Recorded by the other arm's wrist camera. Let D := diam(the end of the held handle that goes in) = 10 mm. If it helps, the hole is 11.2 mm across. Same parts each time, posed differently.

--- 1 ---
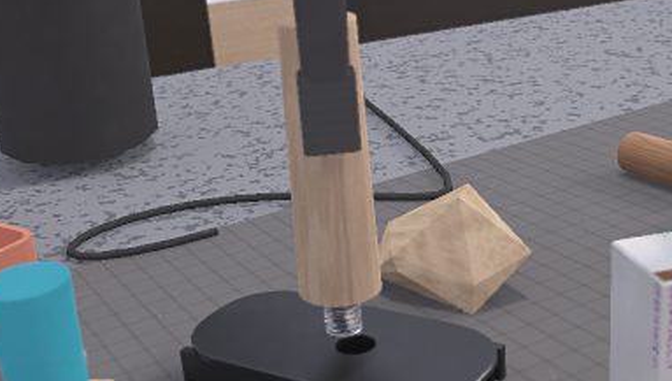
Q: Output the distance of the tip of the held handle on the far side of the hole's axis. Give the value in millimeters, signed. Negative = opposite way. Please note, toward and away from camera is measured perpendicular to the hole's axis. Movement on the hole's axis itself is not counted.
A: -0.1

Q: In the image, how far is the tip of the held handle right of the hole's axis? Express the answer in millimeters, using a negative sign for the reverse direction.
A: -2.7

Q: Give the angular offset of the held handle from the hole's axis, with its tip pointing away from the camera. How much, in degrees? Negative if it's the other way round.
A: -1
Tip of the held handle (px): [344, 329]
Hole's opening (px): [355, 344]

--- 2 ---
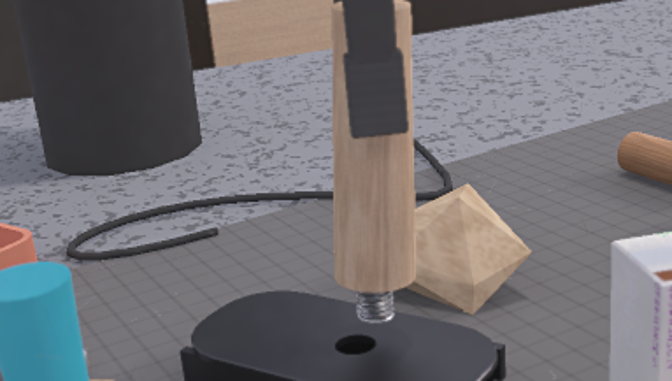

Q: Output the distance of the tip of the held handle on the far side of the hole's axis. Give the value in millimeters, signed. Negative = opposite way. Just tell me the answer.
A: 2.7

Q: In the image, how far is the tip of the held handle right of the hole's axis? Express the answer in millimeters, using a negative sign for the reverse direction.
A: 6.0

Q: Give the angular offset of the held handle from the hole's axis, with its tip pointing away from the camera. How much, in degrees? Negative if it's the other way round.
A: 0
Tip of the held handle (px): [375, 315]
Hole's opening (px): [355, 344]

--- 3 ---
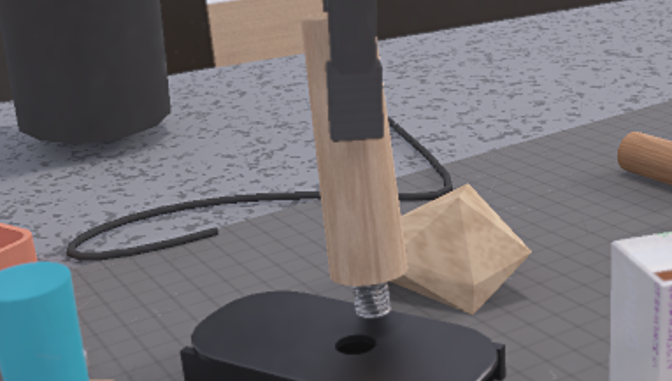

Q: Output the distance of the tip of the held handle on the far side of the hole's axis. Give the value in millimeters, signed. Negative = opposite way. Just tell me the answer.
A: 14.6

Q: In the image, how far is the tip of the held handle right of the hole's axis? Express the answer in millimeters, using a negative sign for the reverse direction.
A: 5.7

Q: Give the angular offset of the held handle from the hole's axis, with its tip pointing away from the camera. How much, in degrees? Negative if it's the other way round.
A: -5
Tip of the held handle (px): [373, 311]
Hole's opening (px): [355, 344]

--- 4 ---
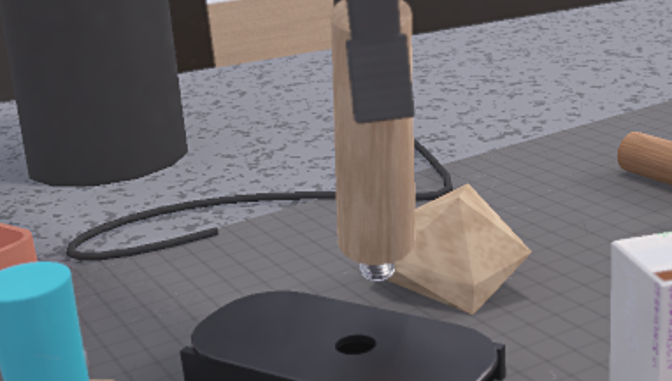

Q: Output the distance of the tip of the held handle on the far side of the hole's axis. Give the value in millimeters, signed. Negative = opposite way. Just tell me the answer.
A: 24.2

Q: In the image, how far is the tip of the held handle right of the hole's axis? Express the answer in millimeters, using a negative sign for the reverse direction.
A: 7.8

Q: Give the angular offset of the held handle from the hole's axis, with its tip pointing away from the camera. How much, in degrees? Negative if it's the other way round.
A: 19
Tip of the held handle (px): [377, 270]
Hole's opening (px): [355, 344]
